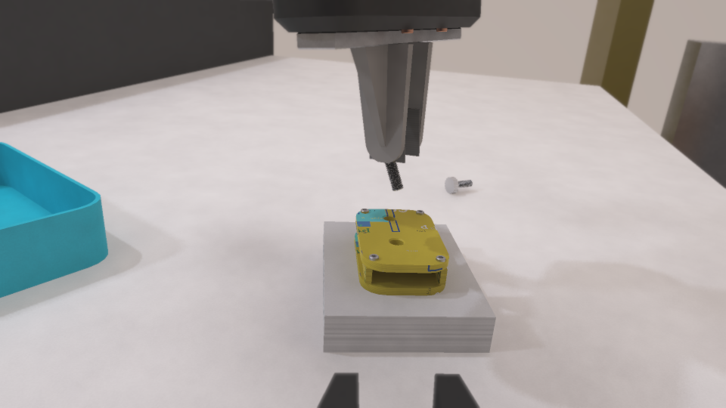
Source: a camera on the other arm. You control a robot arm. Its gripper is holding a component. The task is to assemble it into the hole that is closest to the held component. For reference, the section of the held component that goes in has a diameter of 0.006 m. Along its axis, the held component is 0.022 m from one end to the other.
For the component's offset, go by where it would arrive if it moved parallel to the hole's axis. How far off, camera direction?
2.1 mm too far from the camera.
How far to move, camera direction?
2.1 mm toward the camera.
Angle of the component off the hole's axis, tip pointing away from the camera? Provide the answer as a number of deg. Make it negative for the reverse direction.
-7.0
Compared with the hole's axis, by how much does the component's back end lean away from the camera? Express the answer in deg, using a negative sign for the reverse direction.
7.0
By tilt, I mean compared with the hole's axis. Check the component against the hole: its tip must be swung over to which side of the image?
Left
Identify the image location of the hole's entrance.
(396, 241)
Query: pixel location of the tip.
(398, 189)
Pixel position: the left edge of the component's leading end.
(392, 190)
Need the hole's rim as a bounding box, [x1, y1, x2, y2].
[389, 238, 403, 244]
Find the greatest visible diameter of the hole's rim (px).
14 px
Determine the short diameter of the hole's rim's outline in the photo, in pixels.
6 px
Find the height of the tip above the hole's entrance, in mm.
27.6 mm
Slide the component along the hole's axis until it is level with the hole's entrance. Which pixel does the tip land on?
(393, 239)
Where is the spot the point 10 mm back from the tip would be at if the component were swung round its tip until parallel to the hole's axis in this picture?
(399, 170)
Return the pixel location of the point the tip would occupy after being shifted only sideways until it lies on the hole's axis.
(401, 191)
